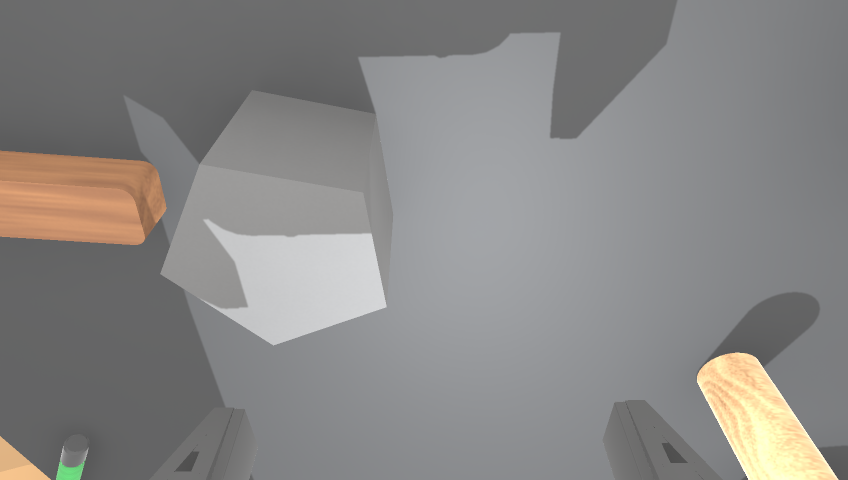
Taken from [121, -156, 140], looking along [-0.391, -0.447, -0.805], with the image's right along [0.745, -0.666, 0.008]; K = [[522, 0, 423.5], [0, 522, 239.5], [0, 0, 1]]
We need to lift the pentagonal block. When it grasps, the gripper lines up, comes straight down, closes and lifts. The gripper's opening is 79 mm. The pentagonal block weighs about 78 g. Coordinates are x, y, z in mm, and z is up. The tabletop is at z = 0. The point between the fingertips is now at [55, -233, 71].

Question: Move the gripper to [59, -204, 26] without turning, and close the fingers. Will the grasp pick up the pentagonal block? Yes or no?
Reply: No

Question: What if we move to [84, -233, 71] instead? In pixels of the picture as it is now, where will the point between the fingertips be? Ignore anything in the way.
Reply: [541, 366]

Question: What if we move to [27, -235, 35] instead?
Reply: [363, 361]
